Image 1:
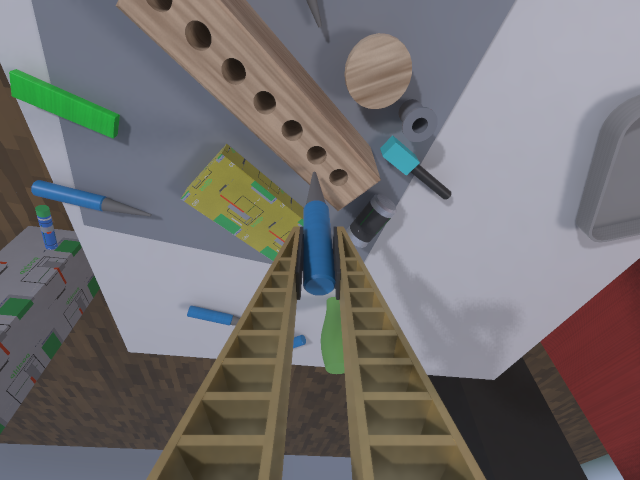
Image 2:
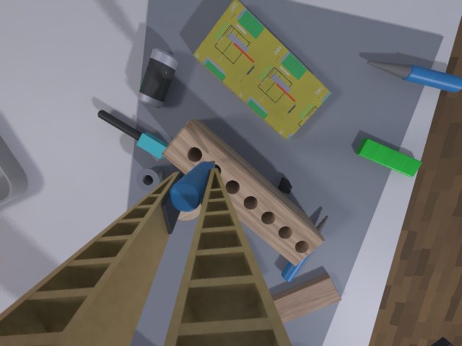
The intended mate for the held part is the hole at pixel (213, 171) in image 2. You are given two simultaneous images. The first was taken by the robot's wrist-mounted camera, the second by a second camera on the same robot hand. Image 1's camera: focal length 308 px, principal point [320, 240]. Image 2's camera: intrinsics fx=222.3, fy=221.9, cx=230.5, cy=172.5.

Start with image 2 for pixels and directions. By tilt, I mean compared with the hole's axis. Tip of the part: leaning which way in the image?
Right
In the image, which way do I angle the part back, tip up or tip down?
Tip up
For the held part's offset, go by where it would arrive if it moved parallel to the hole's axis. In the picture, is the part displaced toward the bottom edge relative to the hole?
No
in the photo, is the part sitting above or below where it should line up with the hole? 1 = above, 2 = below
1
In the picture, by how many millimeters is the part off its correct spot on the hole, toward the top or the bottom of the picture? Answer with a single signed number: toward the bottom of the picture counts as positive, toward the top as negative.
-8.9 mm
